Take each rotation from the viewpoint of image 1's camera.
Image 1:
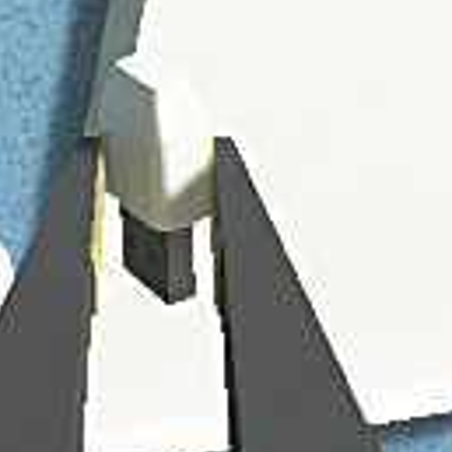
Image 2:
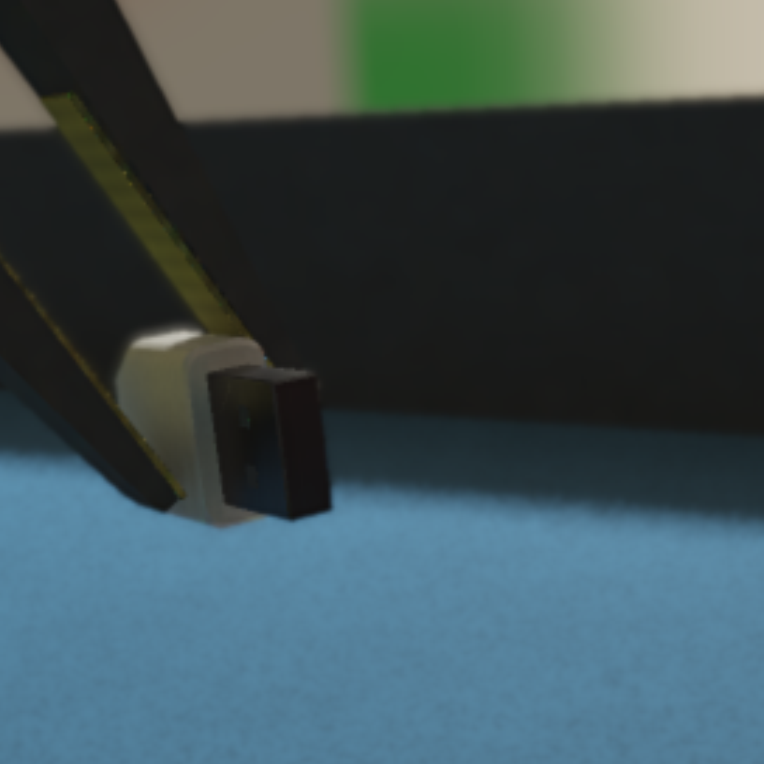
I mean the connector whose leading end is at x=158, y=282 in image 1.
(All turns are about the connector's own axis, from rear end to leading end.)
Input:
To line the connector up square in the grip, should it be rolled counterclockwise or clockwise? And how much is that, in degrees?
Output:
clockwise, 30°
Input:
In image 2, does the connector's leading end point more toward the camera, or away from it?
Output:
toward
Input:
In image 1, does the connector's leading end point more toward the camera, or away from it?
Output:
away
